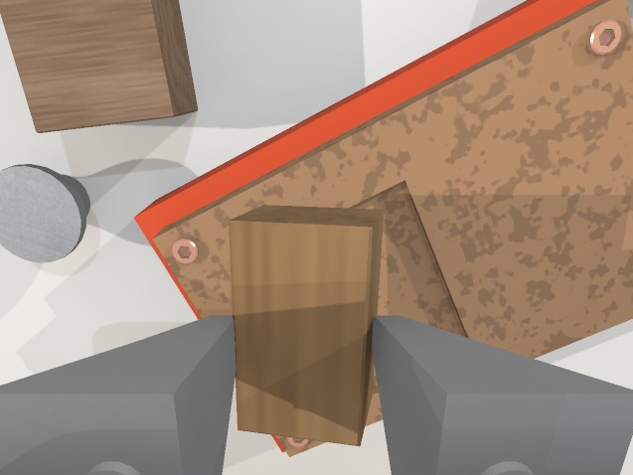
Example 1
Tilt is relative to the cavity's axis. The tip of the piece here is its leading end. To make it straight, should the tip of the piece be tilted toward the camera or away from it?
The tip should be tilted 7° toward the camera.

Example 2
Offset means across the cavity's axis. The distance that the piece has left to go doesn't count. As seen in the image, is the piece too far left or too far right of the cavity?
Too far left

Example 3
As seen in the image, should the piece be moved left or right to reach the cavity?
Right

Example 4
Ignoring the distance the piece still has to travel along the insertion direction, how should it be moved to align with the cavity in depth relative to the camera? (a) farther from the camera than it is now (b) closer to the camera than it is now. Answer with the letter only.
a

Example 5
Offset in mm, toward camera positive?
9.2 mm

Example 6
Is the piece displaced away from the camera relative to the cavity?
No

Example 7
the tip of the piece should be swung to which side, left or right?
left

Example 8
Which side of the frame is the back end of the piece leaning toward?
Left

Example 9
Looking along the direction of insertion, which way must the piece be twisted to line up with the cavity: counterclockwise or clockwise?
counterclockwise
